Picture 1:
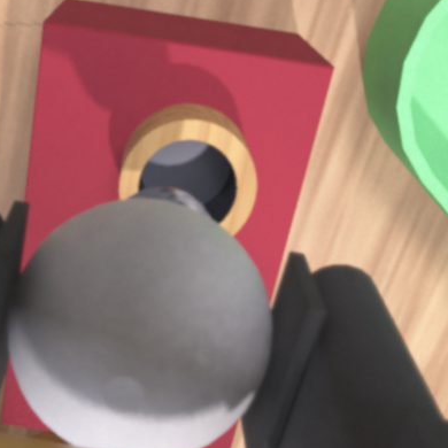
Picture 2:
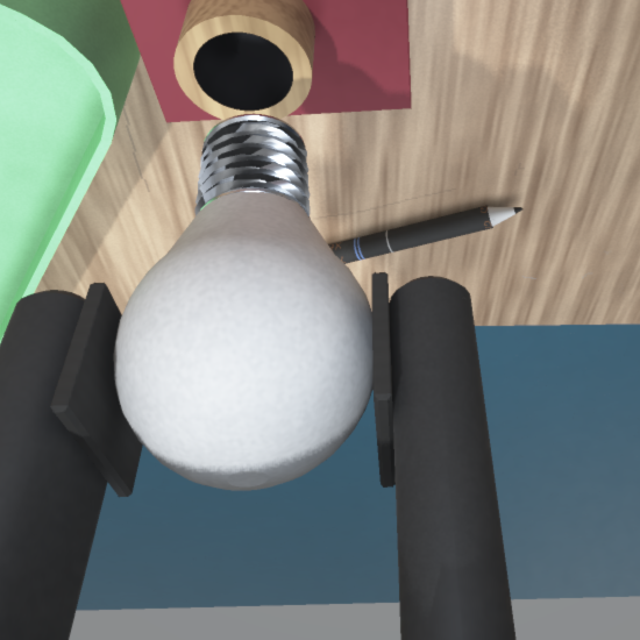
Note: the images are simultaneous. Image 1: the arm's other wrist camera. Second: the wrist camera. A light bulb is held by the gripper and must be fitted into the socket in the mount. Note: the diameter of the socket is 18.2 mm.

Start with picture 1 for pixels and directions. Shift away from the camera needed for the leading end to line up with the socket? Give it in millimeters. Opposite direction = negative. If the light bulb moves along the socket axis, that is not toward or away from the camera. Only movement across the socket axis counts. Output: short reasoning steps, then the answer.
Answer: Picture 1: leading end at (161, 235), socket at (187, 189)
Picture 2: leading end at (254, 150), socket at (243, 73)
Let g be the gap along the axis, d the offset away from picture 1's camera, and s the offset to the right in picture 1
s ≈ -4.9 mm
In picture 1 it looks 6.7 mm out along the axis: 0.29 g + 0.96 d + 0.05 s = 6.7
In picture 2 it looks 11.7 mm out along the axis: 0.63 g - 0.65 d + 0.42 s = 11.7
Solving: g = 22.3 mm, d = 0.5 mm
Final answer: -0.5

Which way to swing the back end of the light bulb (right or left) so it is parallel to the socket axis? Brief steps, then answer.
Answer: Leading end at (161, 235)
50 mm back along its center line: (126, 382)
If it were straight, that would be at (163, 390)
The difference has a component of 36.3 px left
At about 9.08 px/mm, that's 36.3 / 9.08 = 4.0 mm
Its back end leans asin(4.0 / 50) = 5° that way, so its leading end points right
Final answer: right

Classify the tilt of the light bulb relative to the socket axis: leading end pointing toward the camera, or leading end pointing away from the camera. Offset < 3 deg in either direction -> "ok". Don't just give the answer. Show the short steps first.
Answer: If it were straight, the light bulb would be seen about 20° from end-on
It's seen about 19° from end-on
Its back end leans 20 - 19 = 1° toward the camera, so its leading end points away from the camera
Final answer: ok
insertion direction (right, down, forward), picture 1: [0.08, -0.49, 0.87]
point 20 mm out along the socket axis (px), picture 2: (230, 149)
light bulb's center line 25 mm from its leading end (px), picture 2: (252, 276)
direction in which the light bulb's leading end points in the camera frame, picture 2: [-0.11, -0.73, 0.67]
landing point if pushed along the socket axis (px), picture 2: (266, 64)
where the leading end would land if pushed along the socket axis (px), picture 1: (161, 194)

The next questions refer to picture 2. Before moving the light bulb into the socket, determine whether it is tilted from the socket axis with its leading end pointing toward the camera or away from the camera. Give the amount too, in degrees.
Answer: away, 1 deg
